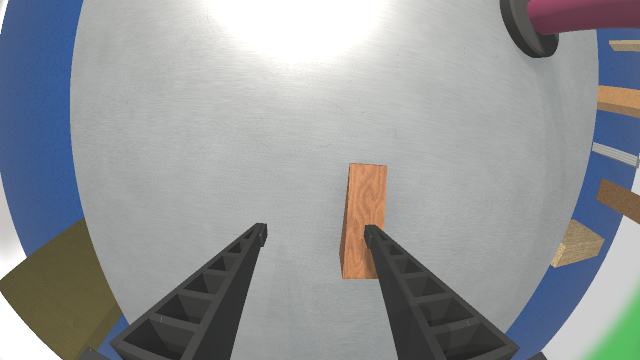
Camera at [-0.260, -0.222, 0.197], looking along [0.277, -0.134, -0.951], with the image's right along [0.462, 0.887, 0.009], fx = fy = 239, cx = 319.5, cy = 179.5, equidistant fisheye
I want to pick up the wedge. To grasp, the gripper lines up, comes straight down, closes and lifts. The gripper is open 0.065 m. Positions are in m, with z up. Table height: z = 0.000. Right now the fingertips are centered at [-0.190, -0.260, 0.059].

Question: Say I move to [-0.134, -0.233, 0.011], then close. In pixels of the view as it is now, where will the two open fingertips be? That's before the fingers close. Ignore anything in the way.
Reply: [335, 238] and [402, 237]

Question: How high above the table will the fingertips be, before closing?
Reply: 0.011 m

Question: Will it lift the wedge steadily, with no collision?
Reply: Yes

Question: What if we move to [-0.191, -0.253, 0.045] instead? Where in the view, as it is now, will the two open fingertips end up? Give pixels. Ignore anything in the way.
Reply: [278, 214] and [368, 216]

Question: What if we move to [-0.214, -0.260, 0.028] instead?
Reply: [258, 184] and [344, 185]

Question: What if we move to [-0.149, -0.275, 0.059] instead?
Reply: [280, 278] and [365, 278]

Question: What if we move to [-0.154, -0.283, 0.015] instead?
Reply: [277, 245] and [348, 246]

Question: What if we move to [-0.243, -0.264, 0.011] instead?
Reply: [242, 150] and [322, 150]

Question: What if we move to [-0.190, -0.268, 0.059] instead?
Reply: [258, 233] and [353, 235]

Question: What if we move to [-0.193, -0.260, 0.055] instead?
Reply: [266, 223] and [361, 224]
